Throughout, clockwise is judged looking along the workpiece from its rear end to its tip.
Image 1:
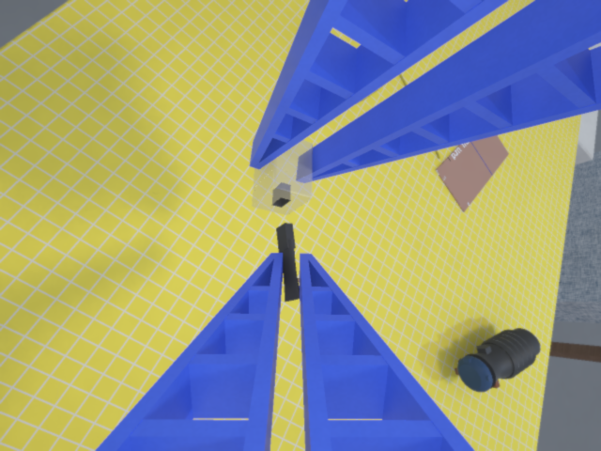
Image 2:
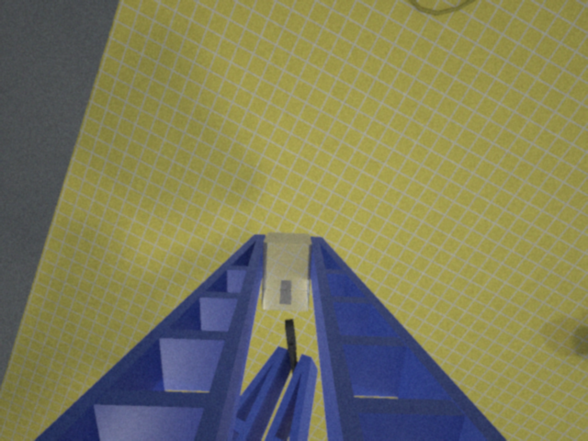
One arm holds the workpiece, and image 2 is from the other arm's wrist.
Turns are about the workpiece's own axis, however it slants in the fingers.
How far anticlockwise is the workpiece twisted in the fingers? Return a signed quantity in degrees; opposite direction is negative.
-31
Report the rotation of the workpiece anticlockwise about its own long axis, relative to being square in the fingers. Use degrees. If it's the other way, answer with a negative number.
-31
